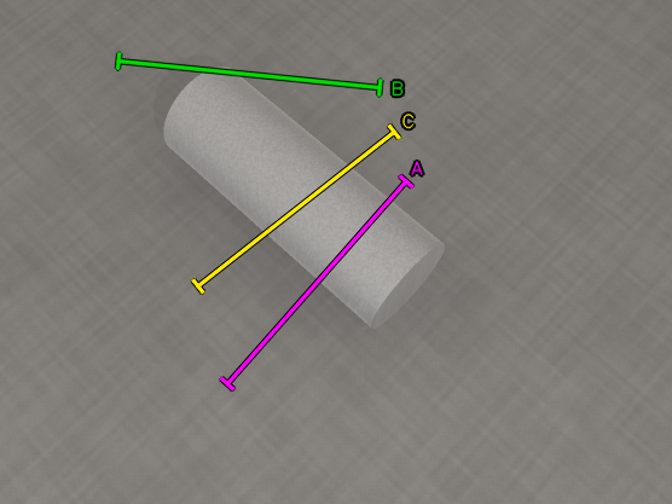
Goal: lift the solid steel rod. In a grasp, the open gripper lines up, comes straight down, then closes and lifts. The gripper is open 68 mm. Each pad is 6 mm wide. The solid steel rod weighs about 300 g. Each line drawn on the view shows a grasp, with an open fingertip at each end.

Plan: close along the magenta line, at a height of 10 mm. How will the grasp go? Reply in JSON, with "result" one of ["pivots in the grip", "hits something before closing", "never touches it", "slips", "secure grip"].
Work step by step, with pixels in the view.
Open fingertips: [227, 383] and [406, 181]
Way in: clear.
The fingers overlap it by 16 mm from their tips.
Width at the pads: 28 mm
Once gripped, the pads press on it about 10° from head-on.
Weight: about 300 g
Center of mass: [299, 193], 18 mm horizontally from the middle of where it's gripped
The pads can hold that.
Answer: {"result": "secure grip"}
